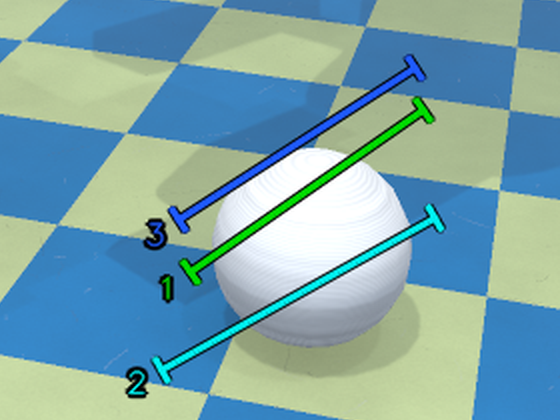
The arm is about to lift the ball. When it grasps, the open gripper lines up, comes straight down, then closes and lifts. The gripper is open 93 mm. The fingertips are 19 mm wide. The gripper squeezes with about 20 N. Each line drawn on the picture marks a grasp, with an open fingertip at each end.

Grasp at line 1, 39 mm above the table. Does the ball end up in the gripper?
No
